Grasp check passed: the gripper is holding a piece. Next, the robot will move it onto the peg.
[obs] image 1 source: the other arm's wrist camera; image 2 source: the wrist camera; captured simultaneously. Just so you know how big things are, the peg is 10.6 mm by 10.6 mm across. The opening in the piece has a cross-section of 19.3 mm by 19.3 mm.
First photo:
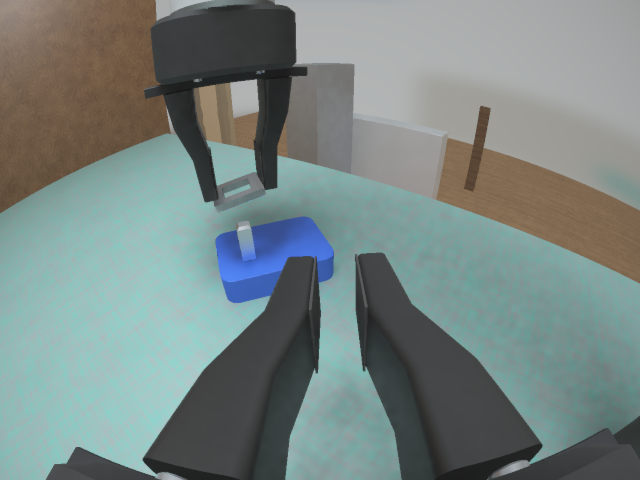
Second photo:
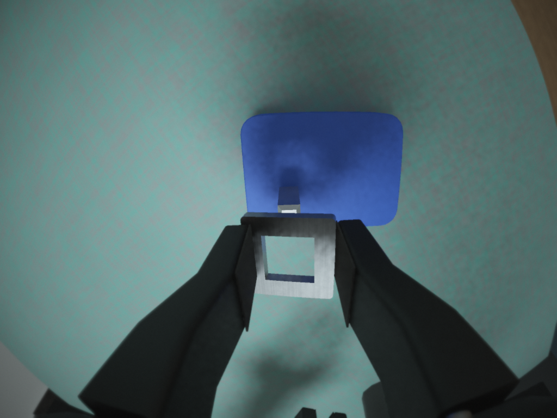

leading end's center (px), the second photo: (290, 253)
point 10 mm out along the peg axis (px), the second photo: (289, 226)
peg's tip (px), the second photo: (289, 216)
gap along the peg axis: 27 mm
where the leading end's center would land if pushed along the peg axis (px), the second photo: (290, 224)
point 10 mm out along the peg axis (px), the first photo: (240, 212)
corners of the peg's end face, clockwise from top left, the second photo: (281, 210), (296, 209), (296, 223), (282, 223)
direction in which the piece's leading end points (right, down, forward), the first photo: [0.19, 0.78, 0.60]
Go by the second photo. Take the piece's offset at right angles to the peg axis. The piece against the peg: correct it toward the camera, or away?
toward the camera
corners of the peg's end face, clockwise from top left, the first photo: (237, 222), (246, 220), (247, 225), (238, 227)
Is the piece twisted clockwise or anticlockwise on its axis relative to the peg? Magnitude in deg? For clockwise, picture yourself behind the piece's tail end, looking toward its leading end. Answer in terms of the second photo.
anticlockwise, 1°
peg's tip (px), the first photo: (242, 223)
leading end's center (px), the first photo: (238, 193)
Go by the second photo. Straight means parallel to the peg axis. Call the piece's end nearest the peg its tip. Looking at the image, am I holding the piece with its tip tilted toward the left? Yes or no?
No
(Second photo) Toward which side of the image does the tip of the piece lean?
Right
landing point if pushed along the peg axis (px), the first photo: (243, 226)
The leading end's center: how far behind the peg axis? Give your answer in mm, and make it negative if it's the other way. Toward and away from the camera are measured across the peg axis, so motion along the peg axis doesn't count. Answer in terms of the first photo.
-4
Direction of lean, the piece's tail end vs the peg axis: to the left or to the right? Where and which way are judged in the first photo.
left
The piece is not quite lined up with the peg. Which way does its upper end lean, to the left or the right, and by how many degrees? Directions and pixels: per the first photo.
To the left, 11°
